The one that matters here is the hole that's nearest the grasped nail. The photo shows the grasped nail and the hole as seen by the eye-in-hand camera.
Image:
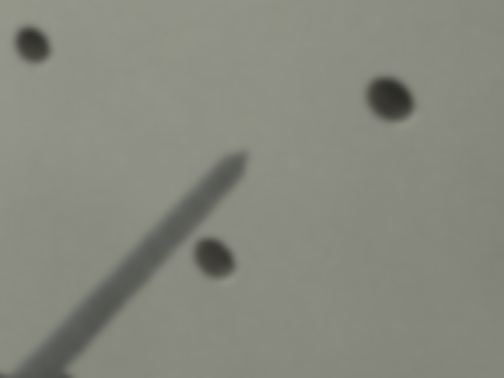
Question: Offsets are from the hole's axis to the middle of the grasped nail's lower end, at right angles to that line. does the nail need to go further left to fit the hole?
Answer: no

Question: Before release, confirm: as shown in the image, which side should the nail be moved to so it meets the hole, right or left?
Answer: Right

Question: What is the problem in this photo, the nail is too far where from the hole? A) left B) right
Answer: A
